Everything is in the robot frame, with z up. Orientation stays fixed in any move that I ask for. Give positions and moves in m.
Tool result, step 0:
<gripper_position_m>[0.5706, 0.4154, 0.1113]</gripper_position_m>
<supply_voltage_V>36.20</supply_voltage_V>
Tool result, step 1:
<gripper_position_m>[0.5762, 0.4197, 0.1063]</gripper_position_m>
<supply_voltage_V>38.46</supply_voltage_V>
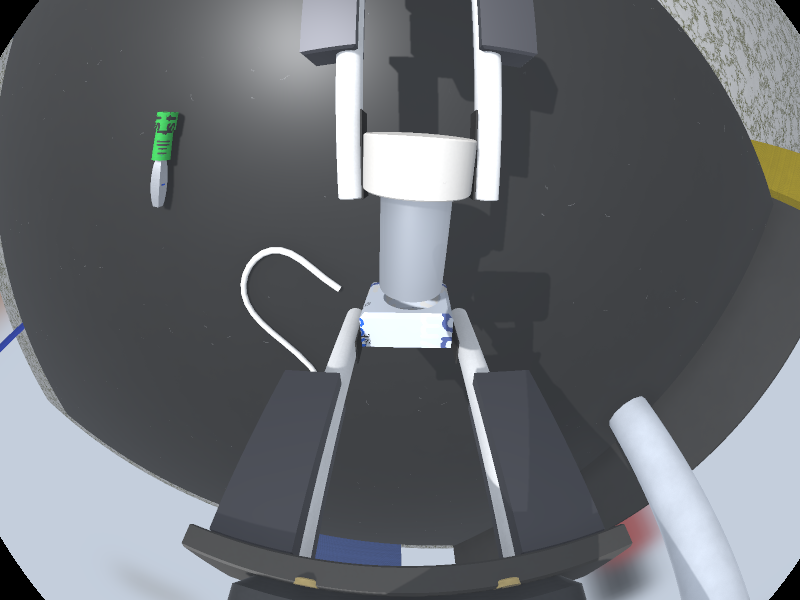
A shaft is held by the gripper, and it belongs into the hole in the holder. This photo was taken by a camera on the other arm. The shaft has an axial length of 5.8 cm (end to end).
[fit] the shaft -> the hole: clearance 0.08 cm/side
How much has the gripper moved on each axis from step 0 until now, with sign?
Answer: [0.0056, 0.0043, -0.0050]

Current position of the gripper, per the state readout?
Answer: [0.5762, 0.4197, 0.1063]
